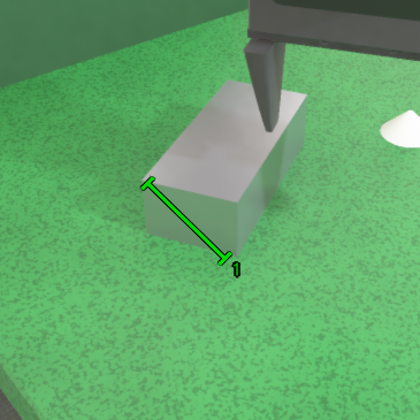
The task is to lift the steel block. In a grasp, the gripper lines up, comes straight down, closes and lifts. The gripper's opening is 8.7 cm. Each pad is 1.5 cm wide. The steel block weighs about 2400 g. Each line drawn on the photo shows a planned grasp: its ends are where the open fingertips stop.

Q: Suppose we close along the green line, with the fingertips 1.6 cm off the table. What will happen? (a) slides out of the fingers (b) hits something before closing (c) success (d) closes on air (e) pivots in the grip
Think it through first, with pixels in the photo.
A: Open fingertips: [147, 183] and [224, 258]
Way in: clear.
The fingers overlap it by 2.4 cm from their tips.
They meet a corner or a slope.
That's too steep for friction to hold.
Answer: a
